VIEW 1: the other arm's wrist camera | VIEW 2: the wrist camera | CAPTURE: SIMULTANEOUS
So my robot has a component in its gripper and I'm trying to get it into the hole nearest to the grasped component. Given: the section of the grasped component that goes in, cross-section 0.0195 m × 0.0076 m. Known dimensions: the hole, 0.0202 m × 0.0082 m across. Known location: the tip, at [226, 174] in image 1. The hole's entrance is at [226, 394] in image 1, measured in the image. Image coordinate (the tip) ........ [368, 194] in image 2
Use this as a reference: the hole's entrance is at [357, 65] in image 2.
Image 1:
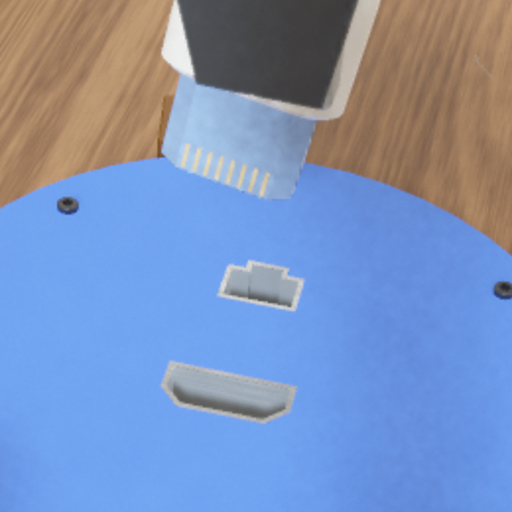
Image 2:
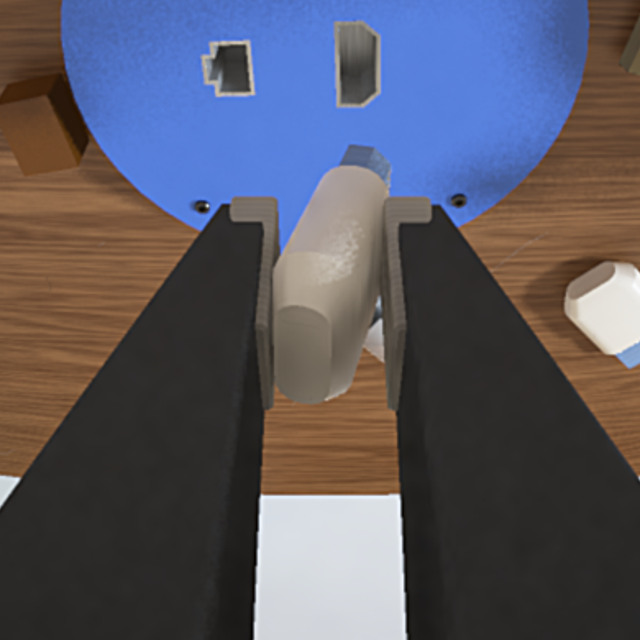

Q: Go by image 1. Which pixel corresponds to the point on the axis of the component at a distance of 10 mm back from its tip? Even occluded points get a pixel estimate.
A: [245, 108]
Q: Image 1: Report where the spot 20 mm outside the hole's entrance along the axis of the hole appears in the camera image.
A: [234, 301]
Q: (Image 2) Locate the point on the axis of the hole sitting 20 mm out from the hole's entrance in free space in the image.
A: [360, 113]
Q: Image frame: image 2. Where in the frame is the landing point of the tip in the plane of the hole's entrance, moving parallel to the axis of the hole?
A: [361, 74]
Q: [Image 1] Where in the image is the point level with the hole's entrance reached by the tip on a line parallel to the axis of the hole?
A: [211, 394]
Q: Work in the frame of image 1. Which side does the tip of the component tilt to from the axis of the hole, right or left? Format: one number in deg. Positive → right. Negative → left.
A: -11
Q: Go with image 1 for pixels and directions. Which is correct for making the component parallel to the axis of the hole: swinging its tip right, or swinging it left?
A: Right
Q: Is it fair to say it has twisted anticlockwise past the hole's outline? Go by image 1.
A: No
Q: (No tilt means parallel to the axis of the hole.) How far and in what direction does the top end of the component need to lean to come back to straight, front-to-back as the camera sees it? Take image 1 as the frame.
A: 12° toward the camera
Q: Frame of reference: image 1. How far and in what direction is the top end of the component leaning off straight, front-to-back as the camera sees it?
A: 12° away from the camera
